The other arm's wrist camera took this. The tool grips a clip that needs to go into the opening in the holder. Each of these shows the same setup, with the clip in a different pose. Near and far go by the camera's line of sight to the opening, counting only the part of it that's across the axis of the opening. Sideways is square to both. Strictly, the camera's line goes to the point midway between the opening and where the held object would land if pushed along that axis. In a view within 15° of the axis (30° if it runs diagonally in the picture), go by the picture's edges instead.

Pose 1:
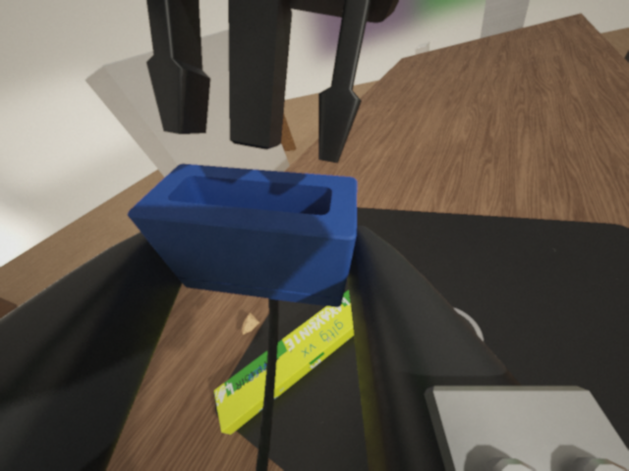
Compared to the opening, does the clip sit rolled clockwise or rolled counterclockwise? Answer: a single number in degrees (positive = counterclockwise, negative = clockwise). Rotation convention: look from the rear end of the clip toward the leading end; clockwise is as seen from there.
0.3

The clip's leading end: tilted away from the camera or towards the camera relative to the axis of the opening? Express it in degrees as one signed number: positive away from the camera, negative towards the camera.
-16.8
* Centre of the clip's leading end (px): x=257, y=145
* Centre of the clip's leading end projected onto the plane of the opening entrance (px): x=266, y=192
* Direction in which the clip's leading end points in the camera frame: [-0.16, 0.88, 0.45]

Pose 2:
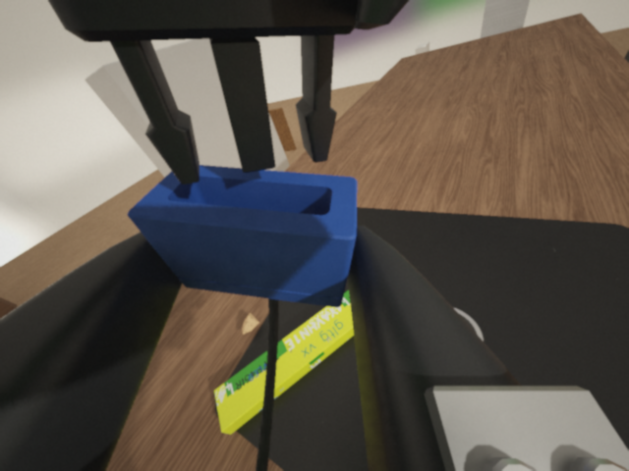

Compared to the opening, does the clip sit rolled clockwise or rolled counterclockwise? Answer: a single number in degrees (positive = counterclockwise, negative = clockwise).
26.8

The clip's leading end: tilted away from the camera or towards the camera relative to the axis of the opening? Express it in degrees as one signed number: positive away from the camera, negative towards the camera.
0.3

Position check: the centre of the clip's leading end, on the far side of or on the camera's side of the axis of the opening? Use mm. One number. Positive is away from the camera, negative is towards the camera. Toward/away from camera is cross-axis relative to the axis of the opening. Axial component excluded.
4.2
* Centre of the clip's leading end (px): x=256, y=161
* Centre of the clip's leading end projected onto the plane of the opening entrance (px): x=260, y=180
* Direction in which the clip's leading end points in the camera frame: [-0.01, 0.68, 0.73]

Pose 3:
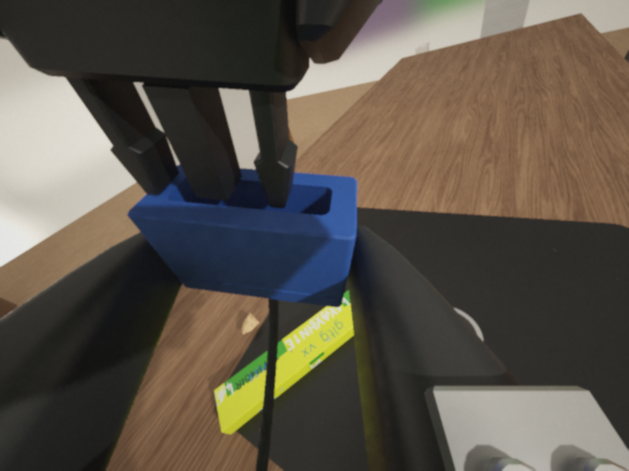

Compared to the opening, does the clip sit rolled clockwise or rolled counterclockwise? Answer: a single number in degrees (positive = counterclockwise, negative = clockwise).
0.0

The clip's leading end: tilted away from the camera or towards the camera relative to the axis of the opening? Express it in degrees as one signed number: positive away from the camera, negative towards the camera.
2.7

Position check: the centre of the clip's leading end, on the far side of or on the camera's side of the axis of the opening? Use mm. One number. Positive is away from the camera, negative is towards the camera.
3.2
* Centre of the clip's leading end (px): x=221, y=188
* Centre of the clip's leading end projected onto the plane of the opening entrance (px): x=222, y=190
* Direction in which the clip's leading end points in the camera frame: [-0.02, 0.65, 0.76]

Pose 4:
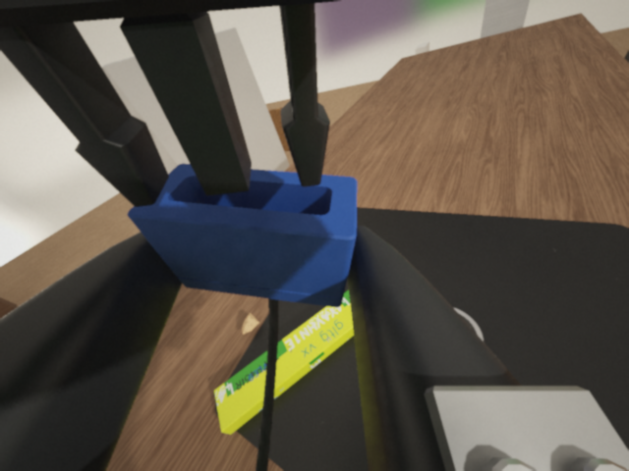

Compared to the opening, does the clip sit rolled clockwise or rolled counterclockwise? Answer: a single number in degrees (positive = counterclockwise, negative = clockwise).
15.3

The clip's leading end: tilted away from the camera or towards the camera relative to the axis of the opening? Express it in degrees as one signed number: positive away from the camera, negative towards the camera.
0.3

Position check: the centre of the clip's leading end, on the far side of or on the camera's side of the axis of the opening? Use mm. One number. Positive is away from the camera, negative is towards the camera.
-5.1
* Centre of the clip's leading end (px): x=231, y=180
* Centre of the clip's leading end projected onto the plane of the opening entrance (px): x=241, y=212
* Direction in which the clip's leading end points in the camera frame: [0.05, 0.66, 0.75]

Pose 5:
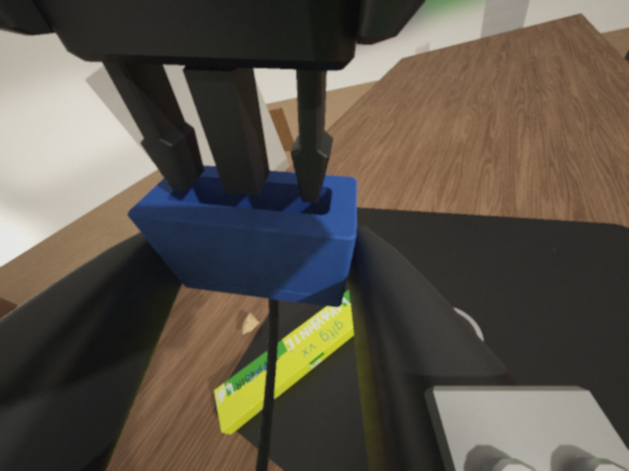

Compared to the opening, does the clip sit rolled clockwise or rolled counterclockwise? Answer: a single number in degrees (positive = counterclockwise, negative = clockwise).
0.0

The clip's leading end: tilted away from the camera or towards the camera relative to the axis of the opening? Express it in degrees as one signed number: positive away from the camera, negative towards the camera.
0.0

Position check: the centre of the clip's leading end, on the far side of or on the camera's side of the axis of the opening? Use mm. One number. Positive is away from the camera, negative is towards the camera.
0.0
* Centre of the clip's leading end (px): x=249, y=184
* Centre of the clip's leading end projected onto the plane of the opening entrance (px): x=251, y=193
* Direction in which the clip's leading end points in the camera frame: [-0.01, 0.68, 0.73]

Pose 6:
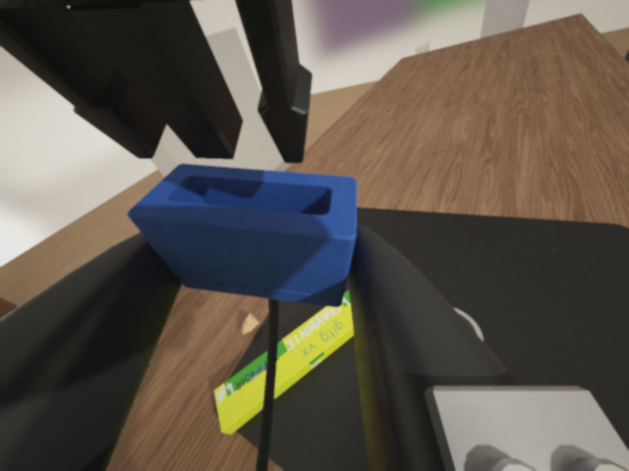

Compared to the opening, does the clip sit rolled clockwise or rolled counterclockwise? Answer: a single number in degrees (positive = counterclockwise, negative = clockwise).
2.0

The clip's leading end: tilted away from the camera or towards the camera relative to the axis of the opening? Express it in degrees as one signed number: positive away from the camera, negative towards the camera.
20.5
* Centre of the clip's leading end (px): x=221, y=141
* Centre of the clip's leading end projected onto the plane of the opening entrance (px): x=237, y=194
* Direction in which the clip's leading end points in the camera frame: [0.07, 0.34, 0.94]

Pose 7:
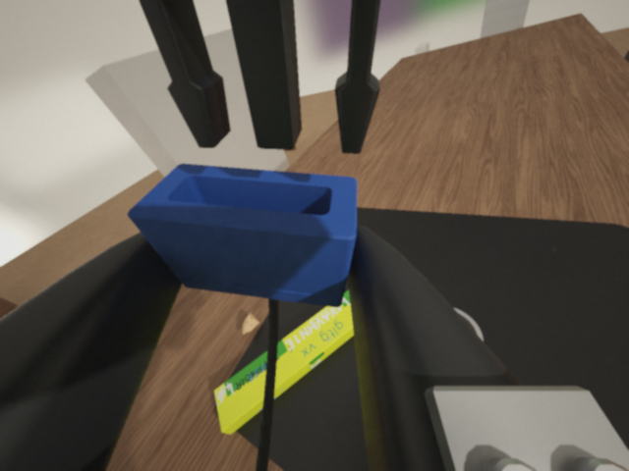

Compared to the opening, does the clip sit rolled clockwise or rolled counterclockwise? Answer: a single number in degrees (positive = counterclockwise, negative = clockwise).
0.3

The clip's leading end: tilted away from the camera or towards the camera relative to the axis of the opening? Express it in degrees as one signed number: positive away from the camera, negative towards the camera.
-0.7

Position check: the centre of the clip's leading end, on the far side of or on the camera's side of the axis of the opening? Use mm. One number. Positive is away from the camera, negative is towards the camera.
1.2
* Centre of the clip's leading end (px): x=281, y=140
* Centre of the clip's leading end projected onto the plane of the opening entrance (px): x=286, y=185
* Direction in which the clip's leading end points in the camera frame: [0.02, 0.69, 0.73]

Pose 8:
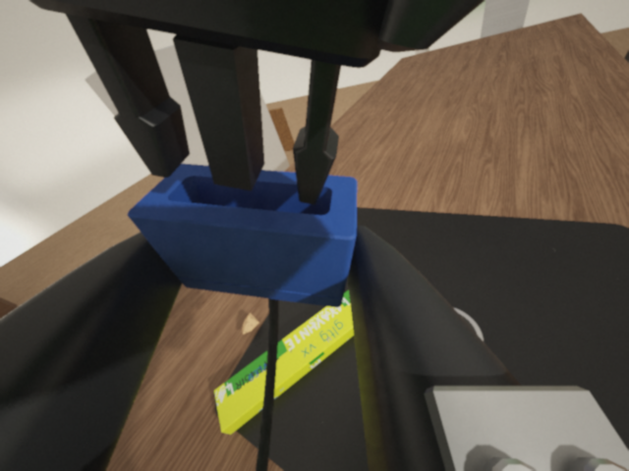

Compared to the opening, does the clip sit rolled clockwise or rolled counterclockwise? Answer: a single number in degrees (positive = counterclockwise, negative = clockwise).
0.5

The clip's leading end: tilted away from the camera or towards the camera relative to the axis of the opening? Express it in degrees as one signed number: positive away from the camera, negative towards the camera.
6.4

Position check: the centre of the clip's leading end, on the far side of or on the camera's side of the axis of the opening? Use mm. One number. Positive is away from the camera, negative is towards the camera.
-2.0
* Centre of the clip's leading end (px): x=241, y=175
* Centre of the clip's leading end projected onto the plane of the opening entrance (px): x=248, y=200
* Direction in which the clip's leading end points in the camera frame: [-0.12, 0.62, 0.78]
